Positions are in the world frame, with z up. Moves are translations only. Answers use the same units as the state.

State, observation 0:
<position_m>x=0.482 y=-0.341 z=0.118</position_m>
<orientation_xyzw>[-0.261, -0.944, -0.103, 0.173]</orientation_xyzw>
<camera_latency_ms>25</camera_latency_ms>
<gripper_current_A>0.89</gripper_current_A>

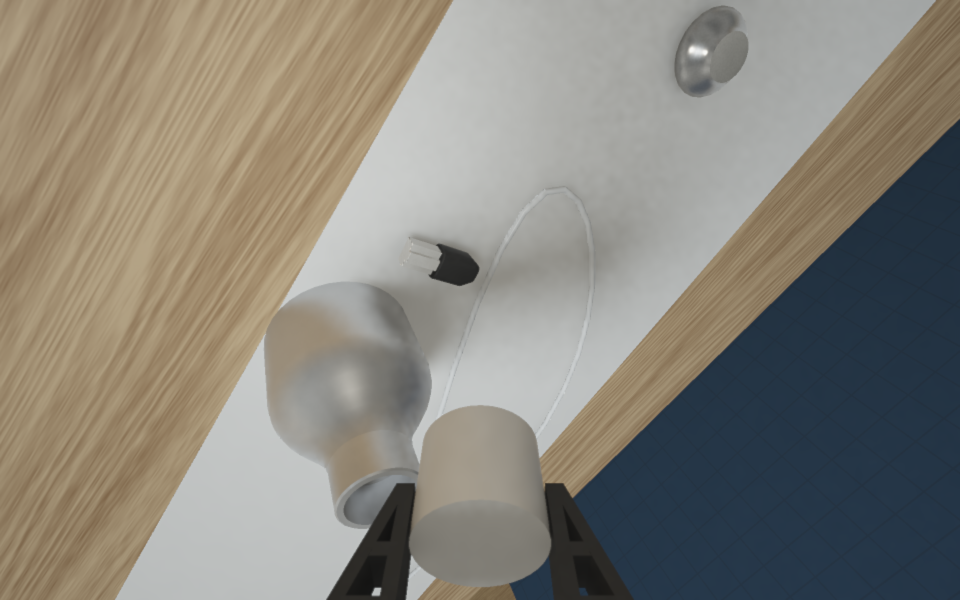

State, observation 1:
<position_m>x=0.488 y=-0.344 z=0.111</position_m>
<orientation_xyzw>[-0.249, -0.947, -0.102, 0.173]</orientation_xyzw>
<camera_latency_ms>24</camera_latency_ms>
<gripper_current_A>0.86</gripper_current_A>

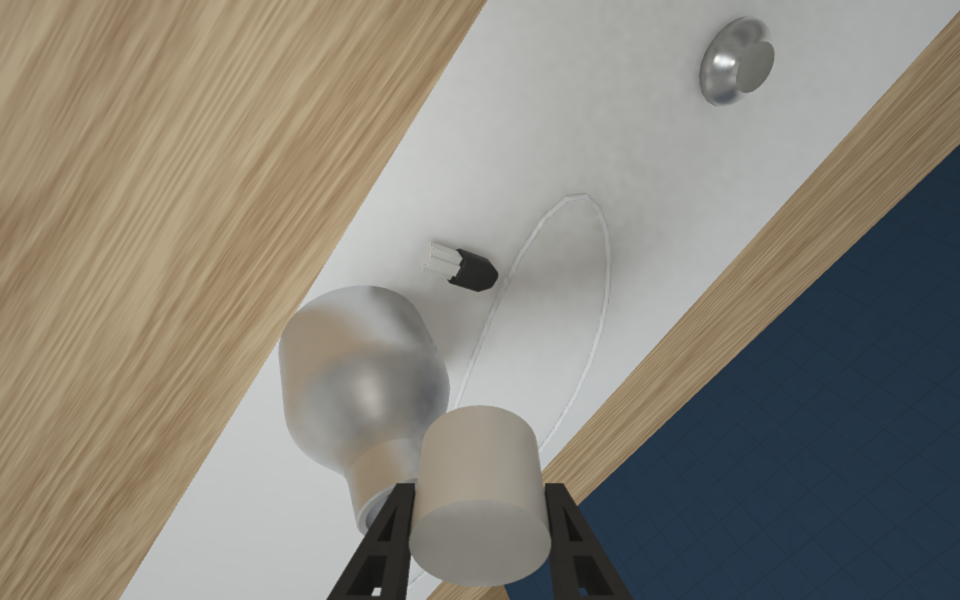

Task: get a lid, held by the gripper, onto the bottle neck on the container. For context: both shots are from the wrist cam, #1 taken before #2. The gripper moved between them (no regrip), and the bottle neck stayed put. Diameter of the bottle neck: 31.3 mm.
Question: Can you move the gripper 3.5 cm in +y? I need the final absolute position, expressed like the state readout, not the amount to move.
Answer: x=0.488 y=-0.309 z=0.111

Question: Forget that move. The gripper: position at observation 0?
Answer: x=0.482 y=-0.341 z=0.118
